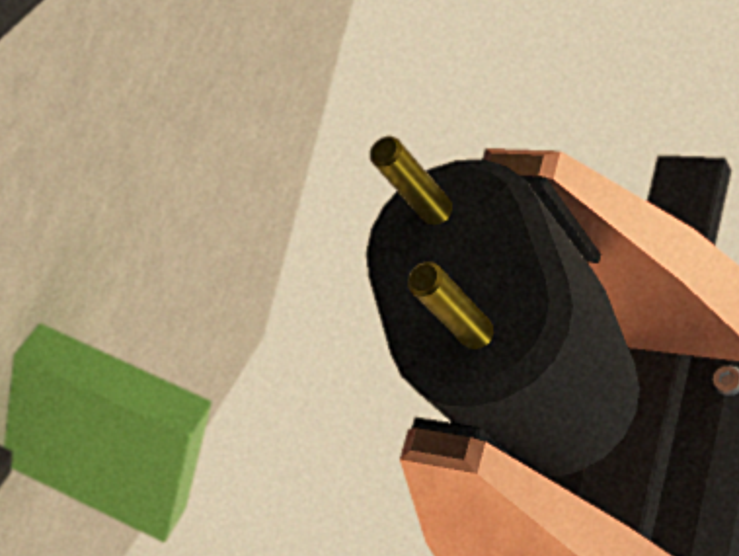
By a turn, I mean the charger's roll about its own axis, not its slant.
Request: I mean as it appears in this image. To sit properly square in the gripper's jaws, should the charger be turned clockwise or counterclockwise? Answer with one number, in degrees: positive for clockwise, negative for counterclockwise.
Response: +31.4

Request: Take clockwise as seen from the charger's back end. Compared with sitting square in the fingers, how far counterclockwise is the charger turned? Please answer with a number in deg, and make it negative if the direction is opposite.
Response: -31.4

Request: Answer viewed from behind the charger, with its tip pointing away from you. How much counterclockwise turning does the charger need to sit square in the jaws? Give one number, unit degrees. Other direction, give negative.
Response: +31.4

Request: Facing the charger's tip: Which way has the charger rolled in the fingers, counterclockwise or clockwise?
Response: counterclockwise
